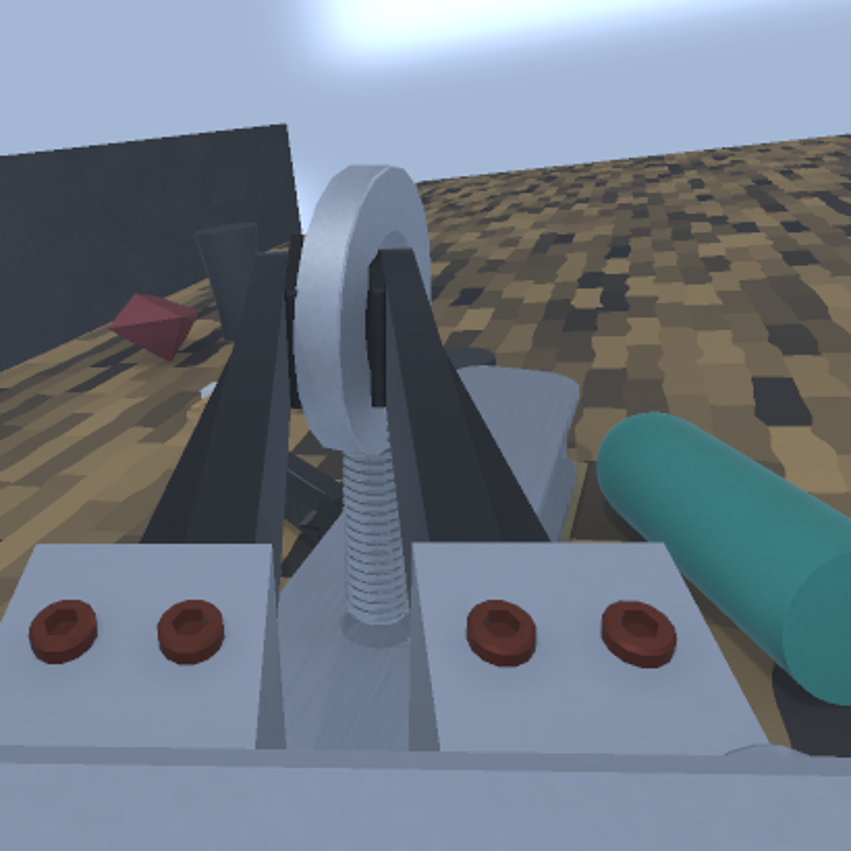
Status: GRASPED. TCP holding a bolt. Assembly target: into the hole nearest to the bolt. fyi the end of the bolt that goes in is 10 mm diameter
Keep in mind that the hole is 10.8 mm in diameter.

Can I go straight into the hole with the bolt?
Yes. It's lined up and straight, so slide it straight in.
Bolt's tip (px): (377, 607)
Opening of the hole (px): (376, 623)
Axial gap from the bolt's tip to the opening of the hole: 3 mm
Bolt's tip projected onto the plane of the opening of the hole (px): (377, 623)
